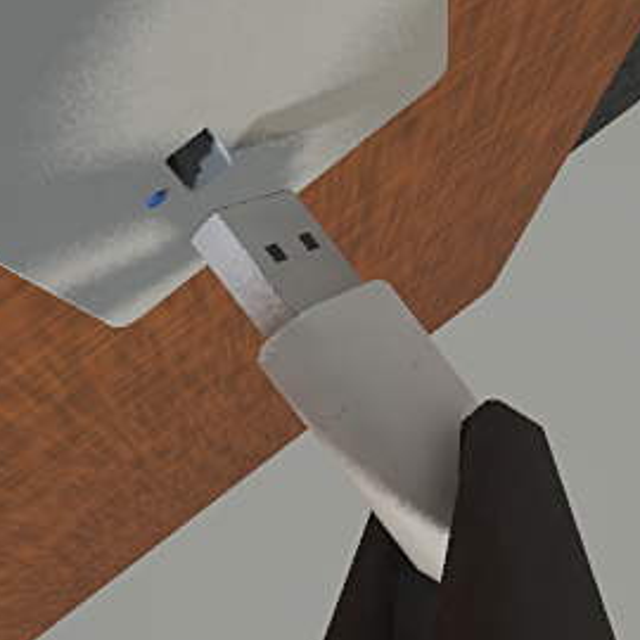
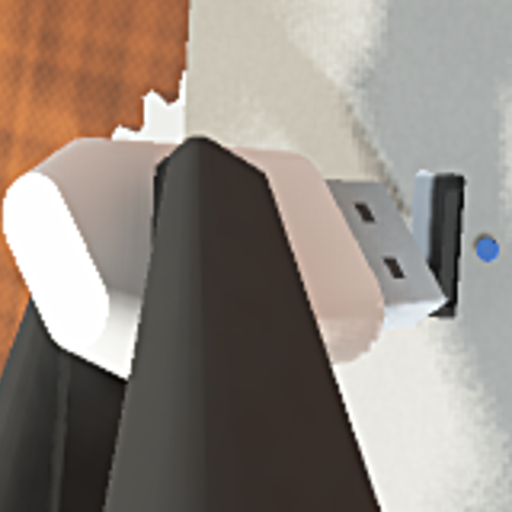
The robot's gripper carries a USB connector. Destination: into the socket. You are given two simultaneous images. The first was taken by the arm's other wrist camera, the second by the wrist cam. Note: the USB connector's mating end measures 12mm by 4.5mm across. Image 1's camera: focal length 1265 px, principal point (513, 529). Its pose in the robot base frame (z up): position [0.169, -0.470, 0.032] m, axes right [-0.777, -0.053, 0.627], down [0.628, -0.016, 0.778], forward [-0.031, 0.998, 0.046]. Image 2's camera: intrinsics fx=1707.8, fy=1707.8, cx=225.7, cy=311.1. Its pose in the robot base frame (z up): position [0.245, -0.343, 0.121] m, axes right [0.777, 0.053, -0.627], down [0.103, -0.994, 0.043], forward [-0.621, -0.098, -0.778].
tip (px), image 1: (240, 212)
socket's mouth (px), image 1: (200, 162)
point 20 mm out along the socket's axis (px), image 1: (336, 331)
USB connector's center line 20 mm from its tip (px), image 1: (374, 384)
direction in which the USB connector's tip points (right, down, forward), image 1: [-0.61, -0.79, -0.05]
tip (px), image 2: (396, 254)
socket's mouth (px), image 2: (435, 245)
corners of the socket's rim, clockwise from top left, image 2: (415, 171), (465, 174), (455, 319), (406, 313)
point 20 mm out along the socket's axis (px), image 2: (299, 248)
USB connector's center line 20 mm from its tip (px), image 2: (255, 257)
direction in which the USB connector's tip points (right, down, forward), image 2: [0.61, -0.04, 0.79]
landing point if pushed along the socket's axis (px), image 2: (435, 253)
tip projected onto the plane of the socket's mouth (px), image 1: (198, 160)
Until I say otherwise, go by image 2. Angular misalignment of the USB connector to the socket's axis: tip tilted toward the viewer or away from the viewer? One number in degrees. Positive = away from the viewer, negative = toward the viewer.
+1
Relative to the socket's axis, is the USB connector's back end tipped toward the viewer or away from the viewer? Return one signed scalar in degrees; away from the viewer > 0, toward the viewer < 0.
-1
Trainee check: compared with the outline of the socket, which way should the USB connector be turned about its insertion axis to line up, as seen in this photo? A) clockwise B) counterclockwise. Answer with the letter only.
A
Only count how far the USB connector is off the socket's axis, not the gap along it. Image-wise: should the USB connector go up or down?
Up
